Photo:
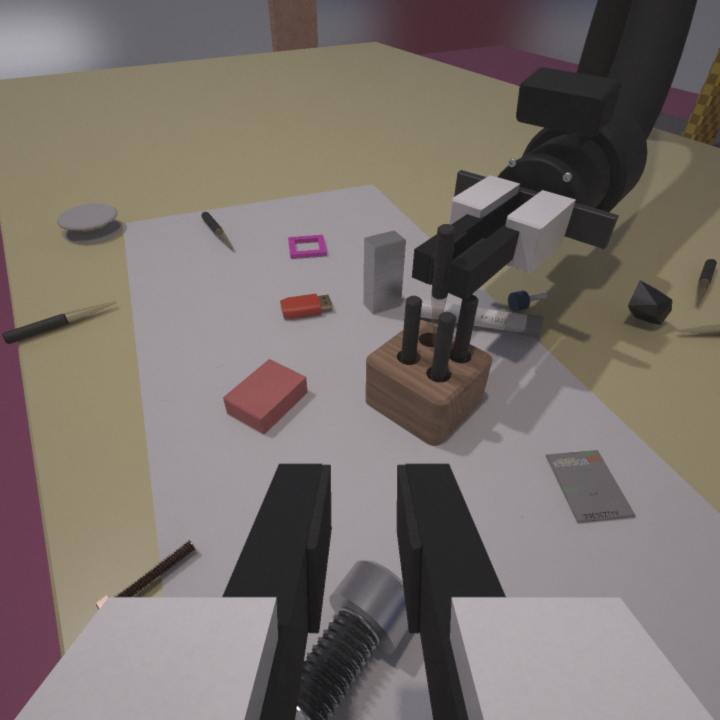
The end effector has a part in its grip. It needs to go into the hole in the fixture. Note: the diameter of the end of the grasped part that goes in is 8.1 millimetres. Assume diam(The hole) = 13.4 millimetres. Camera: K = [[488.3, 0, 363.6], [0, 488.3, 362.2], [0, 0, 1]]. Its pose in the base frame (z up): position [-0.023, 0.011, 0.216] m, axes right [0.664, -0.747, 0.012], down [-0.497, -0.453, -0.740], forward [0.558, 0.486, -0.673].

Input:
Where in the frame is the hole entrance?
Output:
(430, 339)
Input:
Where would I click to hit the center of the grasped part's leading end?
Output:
(434, 344)
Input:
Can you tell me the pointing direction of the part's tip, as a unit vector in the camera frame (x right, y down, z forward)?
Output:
[0.02, 0.71, 0.71]
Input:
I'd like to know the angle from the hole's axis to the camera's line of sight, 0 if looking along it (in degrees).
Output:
51
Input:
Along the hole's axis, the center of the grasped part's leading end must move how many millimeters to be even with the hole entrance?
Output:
4 mm
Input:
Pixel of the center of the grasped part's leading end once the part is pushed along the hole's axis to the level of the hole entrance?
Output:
(433, 349)
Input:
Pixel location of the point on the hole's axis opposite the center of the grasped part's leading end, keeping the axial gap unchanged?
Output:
(430, 334)
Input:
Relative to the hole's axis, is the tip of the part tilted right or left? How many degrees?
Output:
1° right
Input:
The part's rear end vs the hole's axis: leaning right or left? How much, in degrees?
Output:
1° left
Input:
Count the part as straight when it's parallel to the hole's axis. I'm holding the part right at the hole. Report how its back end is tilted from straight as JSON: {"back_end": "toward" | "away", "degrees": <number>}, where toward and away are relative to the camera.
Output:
{"back_end": "toward", "degrees": 3}
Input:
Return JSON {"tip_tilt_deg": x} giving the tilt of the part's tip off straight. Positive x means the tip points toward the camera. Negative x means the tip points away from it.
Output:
{"tip_tilt_deg": -3}
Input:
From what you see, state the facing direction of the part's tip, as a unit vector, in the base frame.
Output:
[0.06, 0.01, -1.00]
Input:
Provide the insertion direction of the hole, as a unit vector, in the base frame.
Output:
[0.00, 0.00, -1.00]
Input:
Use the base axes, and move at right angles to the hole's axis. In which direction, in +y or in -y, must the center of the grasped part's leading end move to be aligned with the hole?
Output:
+y
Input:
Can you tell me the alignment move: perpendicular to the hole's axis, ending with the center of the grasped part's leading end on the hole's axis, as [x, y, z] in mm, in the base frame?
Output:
[5.7, 6.5, 0.0]
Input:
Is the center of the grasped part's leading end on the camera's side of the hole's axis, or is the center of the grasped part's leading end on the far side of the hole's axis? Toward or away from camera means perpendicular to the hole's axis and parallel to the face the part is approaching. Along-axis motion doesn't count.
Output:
Camera's side
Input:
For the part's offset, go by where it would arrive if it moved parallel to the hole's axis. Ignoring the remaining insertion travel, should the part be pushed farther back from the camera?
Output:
Yes.
